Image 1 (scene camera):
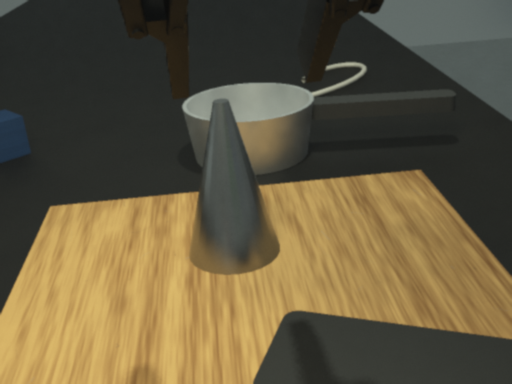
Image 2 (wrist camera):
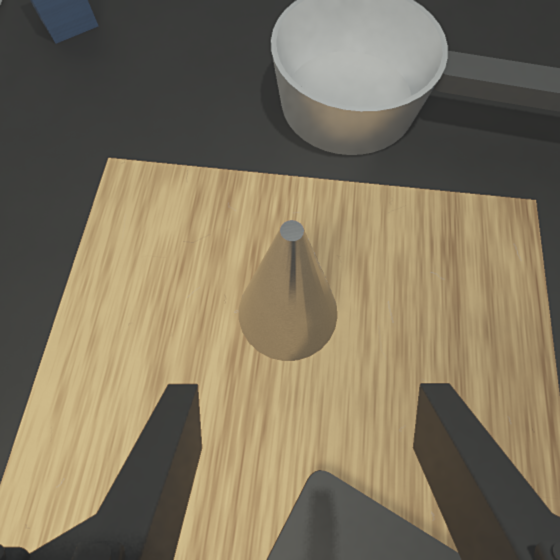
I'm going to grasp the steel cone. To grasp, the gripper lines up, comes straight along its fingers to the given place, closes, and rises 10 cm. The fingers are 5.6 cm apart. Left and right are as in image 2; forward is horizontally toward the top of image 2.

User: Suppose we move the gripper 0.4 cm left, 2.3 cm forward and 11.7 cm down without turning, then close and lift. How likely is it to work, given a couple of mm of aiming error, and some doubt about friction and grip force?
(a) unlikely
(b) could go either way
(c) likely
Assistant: a
